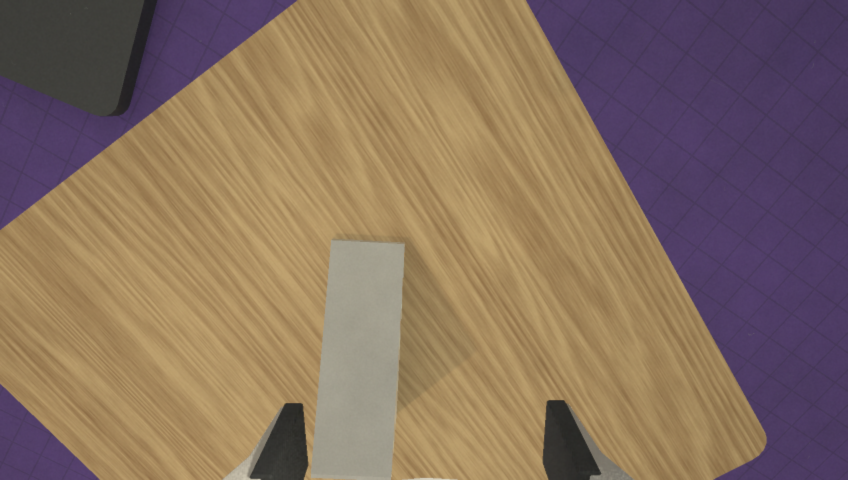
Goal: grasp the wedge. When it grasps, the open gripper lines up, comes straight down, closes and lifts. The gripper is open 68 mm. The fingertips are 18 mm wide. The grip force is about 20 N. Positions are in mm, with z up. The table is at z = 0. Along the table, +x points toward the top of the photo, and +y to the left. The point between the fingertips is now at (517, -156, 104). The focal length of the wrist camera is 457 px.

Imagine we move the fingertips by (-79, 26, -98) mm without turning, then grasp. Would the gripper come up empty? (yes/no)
yes
